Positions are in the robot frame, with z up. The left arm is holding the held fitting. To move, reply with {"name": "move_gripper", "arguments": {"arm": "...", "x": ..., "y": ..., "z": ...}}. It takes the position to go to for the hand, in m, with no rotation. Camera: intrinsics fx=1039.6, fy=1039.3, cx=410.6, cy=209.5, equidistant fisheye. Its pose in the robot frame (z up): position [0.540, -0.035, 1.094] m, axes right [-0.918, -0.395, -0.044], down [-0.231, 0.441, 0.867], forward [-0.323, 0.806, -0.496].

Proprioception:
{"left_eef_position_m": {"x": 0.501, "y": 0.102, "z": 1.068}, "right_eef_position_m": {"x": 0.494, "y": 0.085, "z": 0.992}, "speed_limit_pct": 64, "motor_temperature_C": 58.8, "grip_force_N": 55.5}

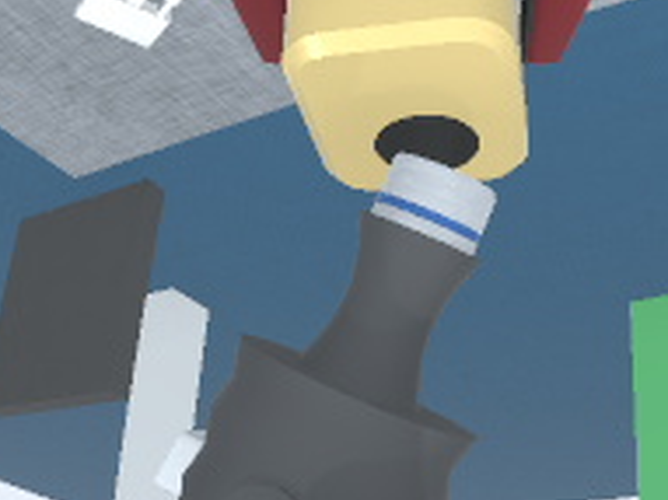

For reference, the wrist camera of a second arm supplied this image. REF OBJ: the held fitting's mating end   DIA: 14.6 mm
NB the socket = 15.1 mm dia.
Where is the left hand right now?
{"x": 0.501, "y": 0.102, "z": 1.068}
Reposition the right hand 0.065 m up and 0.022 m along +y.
{"name": "move_gripper", "arguments": {"arm": "right", "x": 0.494, "y": 0.107, "z": 1.057}}
